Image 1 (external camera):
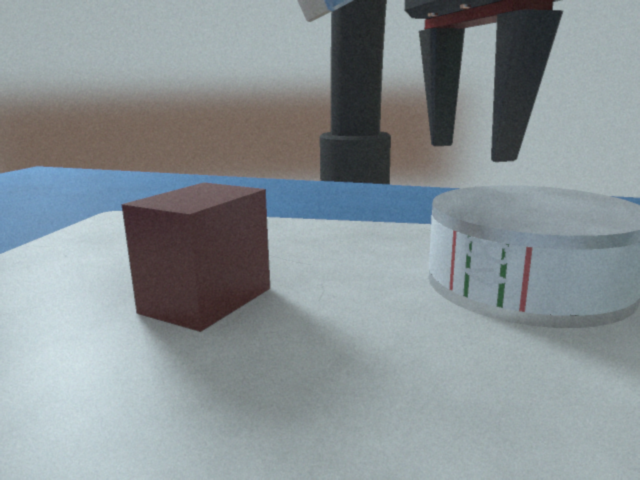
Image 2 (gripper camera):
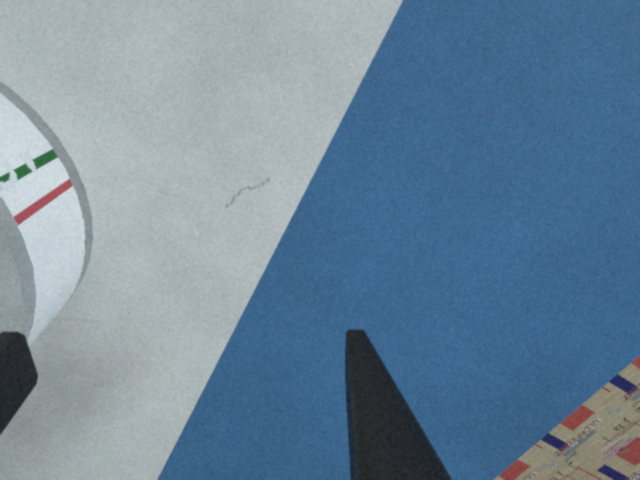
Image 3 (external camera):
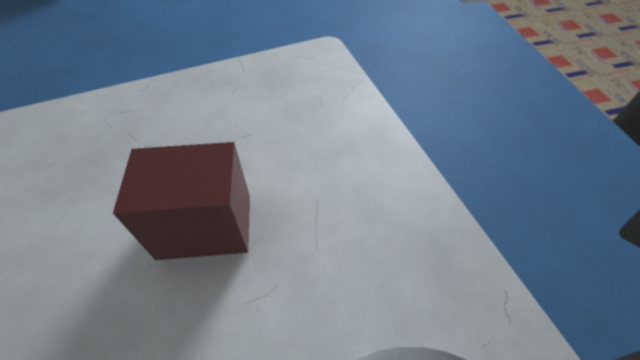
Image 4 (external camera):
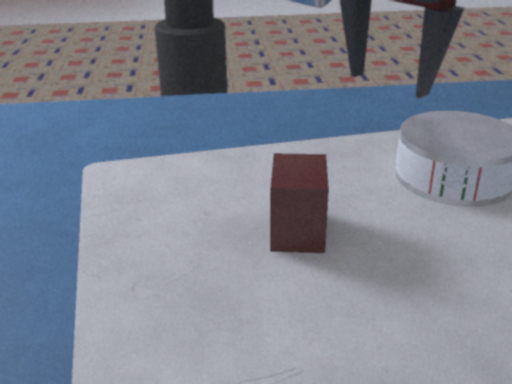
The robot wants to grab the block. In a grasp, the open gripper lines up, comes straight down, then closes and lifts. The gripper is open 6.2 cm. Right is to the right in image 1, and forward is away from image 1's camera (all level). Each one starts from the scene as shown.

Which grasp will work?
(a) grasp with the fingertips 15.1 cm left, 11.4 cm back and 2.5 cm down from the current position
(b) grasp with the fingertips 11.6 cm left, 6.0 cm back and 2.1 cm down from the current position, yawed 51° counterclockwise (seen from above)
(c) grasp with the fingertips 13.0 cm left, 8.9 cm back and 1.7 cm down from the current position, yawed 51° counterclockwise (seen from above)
(c)
